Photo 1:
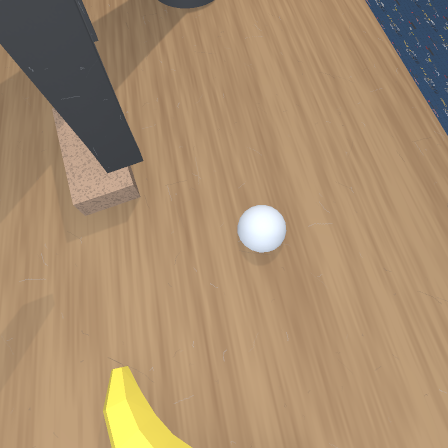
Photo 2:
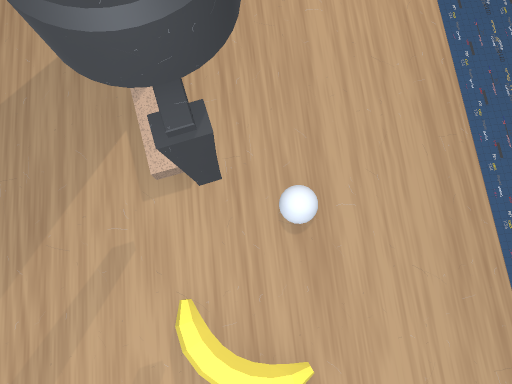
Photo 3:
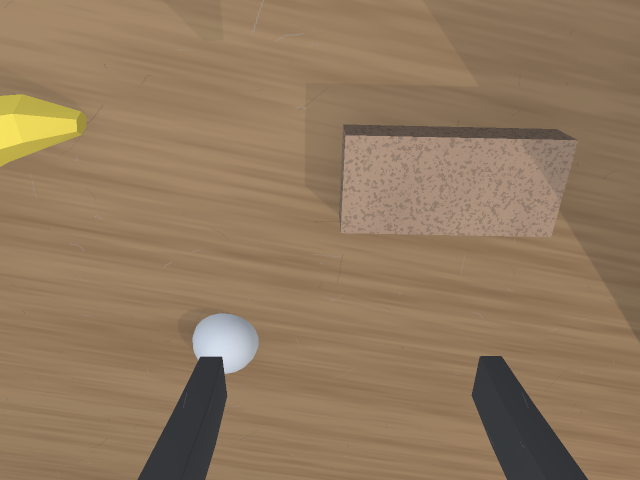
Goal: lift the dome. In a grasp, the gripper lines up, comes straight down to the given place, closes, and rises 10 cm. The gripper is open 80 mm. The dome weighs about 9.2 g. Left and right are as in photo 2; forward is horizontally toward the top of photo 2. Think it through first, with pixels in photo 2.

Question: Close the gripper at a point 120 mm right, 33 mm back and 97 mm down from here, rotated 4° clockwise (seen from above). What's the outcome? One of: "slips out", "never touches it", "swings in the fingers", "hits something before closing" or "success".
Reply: Open fingertips: [319, 157] and [342, 235]
Their height above the table: 9 mm
Way in: clear.
Between the pads: nothing. They close 6 mm to the side of it.
Answer: never touches it
